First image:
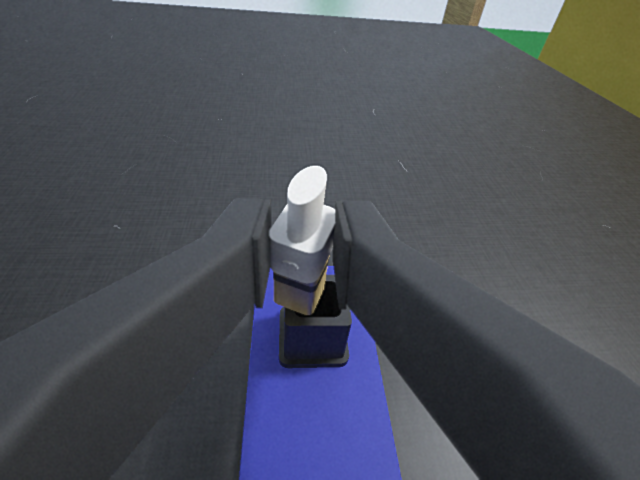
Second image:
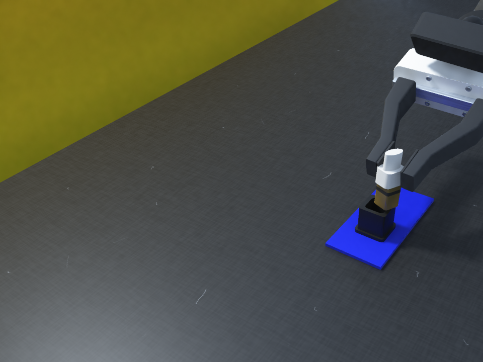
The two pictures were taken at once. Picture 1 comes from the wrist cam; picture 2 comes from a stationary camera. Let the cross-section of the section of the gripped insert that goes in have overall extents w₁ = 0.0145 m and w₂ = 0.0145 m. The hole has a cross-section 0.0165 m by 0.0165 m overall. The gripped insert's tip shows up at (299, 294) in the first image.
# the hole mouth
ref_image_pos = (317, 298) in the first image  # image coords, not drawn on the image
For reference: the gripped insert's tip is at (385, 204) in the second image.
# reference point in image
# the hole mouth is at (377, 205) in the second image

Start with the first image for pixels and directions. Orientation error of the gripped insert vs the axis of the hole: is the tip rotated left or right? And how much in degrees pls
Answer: Left, 0.7°
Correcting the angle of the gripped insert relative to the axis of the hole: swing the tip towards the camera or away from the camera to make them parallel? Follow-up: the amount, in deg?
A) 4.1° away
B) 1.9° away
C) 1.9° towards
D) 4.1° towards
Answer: D
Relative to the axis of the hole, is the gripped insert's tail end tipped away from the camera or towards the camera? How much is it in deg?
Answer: Towards, 4.1°
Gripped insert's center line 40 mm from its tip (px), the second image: (392, 161)
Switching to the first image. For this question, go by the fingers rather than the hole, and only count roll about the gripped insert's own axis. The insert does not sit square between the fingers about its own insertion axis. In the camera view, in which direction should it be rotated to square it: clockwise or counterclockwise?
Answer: Counterclockwise
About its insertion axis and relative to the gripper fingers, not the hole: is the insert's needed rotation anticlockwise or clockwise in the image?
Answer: anticlockwise
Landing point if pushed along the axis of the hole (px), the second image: (385, 207)
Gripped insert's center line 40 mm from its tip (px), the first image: (305, 208)
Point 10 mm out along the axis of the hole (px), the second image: (378, 195)
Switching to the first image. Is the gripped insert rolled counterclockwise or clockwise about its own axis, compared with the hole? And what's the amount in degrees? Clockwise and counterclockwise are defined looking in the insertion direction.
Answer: Clockwise, 23.3°
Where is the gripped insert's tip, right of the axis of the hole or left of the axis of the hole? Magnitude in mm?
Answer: Left, 6 mm
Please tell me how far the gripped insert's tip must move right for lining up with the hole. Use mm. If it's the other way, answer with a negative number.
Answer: 6
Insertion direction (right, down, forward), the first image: [-0.08, 0.73, 0.67]
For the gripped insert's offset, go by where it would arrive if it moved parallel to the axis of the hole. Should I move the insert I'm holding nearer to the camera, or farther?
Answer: I should move it farther.
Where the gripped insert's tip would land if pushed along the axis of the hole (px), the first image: (299, 299)
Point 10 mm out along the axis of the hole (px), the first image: (319, 279)
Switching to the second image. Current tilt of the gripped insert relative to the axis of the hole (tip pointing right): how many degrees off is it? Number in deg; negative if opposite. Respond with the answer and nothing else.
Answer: -1.3
